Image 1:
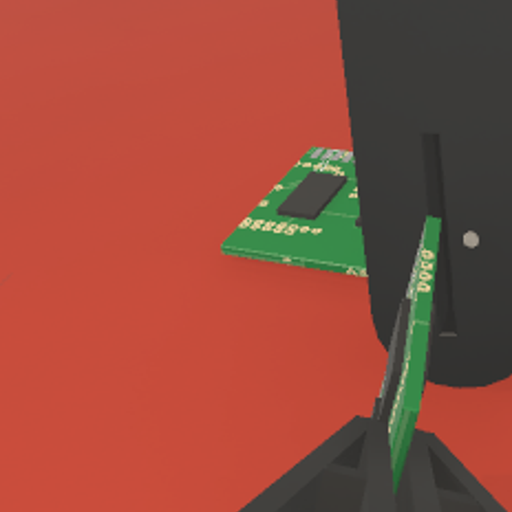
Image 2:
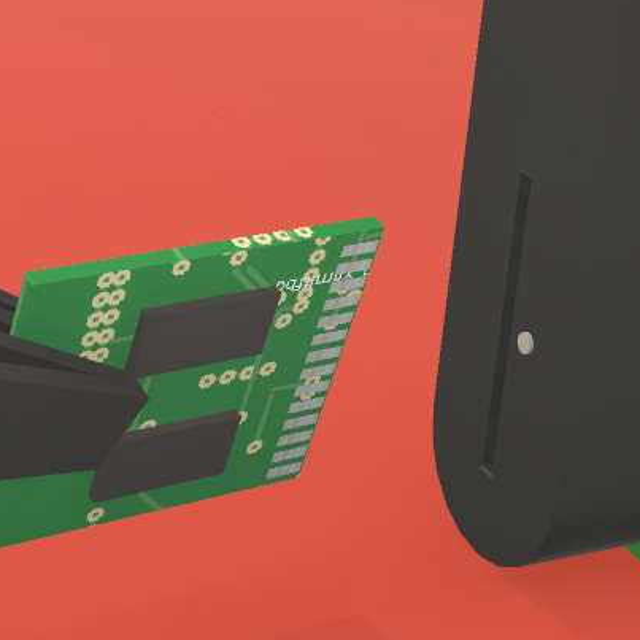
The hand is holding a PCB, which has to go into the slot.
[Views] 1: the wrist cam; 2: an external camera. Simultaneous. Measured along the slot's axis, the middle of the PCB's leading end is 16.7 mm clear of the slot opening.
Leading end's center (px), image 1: (406, 320)
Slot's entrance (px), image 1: (439, 237)
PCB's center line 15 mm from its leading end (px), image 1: (395, 402)
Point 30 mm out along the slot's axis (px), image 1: (392, 385)
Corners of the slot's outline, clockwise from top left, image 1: (422, 134), (438, 134), (455, 334), (441, 334)
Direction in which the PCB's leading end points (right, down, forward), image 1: [0.09, -0.39, 0.91]
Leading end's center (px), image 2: (337, 350)
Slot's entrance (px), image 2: (504, 325)
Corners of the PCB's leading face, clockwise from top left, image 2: (377, 215), (386, 227), (300, 477), (291, 465)
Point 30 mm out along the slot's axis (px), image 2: (208, 364)
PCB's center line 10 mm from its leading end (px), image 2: (242, 369)
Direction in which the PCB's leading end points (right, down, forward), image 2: [0.75, -0.14, 0.65]
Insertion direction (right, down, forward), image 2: [0.82, -0.09, 0.57]
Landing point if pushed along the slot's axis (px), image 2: (496, 329)
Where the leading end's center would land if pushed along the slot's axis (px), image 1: (431, 243)
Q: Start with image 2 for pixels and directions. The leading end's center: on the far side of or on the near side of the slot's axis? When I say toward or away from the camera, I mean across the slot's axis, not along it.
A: Far side
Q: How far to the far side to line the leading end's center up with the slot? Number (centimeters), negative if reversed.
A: -0.1
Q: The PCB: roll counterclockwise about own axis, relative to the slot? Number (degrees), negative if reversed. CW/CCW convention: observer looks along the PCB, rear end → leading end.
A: -17
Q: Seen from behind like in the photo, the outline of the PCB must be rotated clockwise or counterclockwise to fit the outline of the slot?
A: counterclockwise
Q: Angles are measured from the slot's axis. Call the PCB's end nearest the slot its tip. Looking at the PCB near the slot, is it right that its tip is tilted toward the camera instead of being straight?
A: No
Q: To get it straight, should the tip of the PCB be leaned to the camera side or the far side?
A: Lean it 6° to the camera side.
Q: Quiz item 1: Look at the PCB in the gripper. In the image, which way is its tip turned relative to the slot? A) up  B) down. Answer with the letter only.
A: A
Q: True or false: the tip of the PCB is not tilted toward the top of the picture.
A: False
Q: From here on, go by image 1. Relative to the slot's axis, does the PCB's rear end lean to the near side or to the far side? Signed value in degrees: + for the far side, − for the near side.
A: -2
